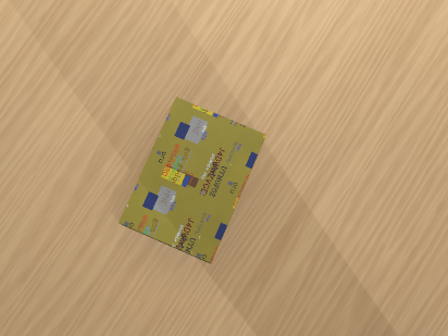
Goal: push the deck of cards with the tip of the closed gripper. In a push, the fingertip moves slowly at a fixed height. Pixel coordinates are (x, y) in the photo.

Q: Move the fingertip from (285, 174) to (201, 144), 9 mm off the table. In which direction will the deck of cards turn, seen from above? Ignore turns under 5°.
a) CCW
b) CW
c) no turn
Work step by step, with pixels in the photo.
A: In the photo, it goes mostly left.
The center of mass is at (193, 180).
The push's line passes above the center of mass.
Pushing left, above the center of mass, turns it counterclockwise.
Answer: a
